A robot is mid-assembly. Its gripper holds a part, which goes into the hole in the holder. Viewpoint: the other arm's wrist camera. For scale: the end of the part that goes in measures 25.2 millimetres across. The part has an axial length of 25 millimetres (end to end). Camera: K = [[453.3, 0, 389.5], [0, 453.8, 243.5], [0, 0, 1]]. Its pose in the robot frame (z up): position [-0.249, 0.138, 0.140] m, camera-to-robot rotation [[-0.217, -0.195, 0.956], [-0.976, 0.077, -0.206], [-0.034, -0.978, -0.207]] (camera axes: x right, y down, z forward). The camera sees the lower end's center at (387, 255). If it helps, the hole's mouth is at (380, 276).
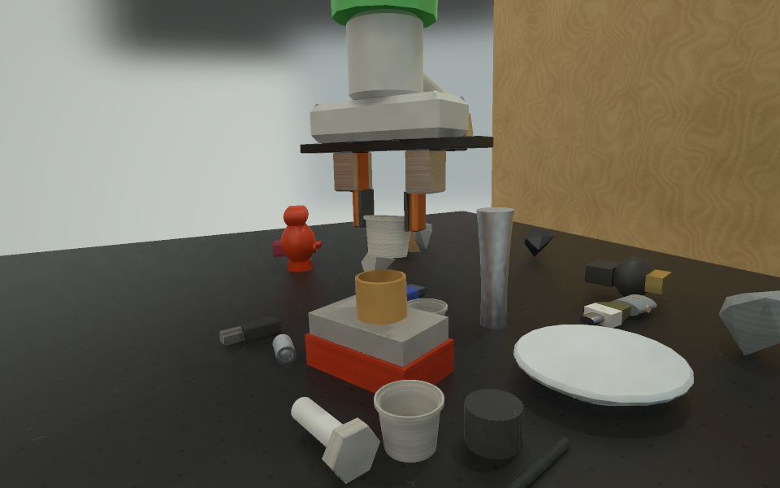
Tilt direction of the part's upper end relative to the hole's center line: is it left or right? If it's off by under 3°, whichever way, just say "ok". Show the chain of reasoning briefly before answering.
Lower end at (387, 255)
20 mm back along its center line: (388, 224)
If it were straight, that would be at (386, 224)
The difference has a component of 2.2 px right
At about 1.55 px/mm, that's 2.2 / 1.55 = 1.4 mm
Its upper end leans asin(1.4 / 20) = 4° that way, so its lower end points left
So: right

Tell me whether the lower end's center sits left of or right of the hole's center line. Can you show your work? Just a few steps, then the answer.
Lower end at (387, 255), hole at (380, 276)
Gap along the axis ≈ 9.5 mm
Pushed straight in, it lands at (388, 269)
Its miss has a component of 7.9 px right
Scale that way ≈ 1.56 px/mm
Offset = 7.9 / 1.56 = 5.1 mm
So: right

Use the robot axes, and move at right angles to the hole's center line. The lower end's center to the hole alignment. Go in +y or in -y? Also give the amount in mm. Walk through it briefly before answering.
Move right ≈ -5.1 mm, along [-0.20, -0.98, 0.00]
Move away from the camera ≈ -15.8 mm, along [0.98, -0.20, 0.00]
y: -5.1 × -0.98 + -15.8 × -0.2 = 8.2 mm
So: 8.2 mm +y

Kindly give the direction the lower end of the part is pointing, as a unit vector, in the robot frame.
[-0.08, 0.09, -0.99]

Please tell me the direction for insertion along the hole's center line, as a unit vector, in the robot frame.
[0.00, 0.00, -1.00]

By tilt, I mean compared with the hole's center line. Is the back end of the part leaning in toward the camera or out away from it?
away

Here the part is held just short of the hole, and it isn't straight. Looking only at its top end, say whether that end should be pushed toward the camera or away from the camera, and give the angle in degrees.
Toward the camera, 6°

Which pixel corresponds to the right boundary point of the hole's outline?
(402, 275)

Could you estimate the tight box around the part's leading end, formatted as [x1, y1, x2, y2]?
[368, 252, 406, 257]

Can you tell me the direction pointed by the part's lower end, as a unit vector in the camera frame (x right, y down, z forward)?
[-0.04, 0.99, 0.11]

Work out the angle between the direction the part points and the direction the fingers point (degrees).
5

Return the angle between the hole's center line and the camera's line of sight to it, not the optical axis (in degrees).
74

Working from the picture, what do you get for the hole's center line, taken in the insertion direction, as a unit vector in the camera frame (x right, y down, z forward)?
[0.03, 0.98, 0.21]
